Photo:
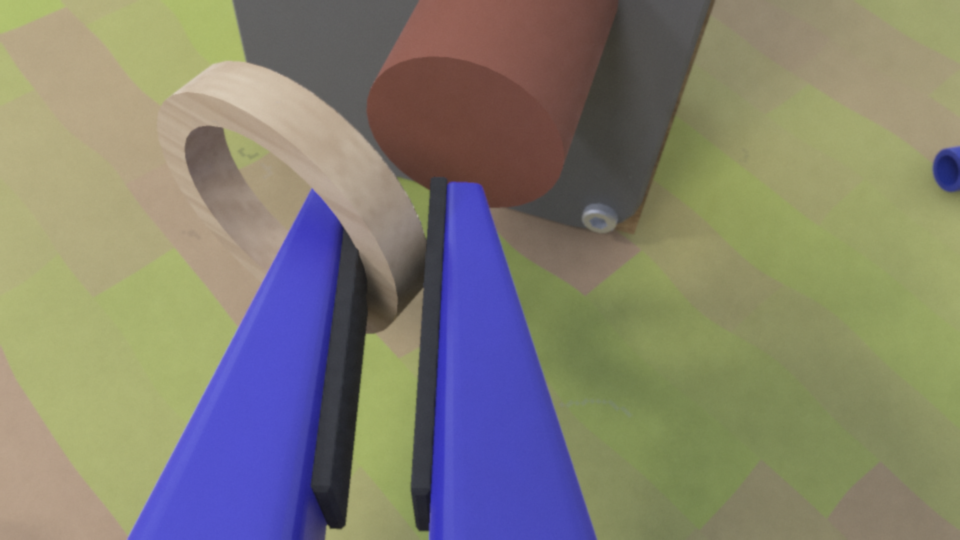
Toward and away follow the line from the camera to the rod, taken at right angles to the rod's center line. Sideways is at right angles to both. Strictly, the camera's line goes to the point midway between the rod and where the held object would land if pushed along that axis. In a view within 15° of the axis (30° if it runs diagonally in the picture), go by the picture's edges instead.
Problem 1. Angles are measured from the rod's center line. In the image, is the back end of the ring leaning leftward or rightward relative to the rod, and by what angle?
Leftward, 16°
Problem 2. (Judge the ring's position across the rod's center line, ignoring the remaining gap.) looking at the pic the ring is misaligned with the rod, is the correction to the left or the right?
to the right
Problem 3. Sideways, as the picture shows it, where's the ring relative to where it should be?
Too far left
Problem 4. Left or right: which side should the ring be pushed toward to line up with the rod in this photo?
right
